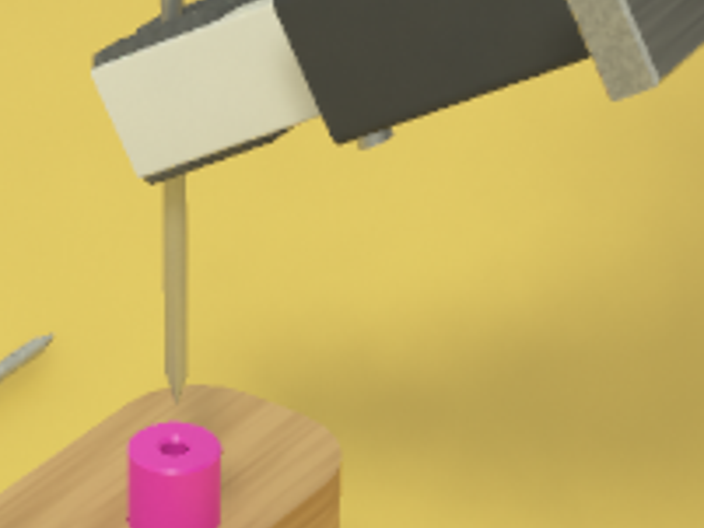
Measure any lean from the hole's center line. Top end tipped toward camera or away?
away
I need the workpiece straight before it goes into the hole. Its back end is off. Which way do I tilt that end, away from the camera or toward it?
Toward the camera.
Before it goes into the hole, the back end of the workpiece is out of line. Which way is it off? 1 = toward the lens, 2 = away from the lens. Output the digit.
2
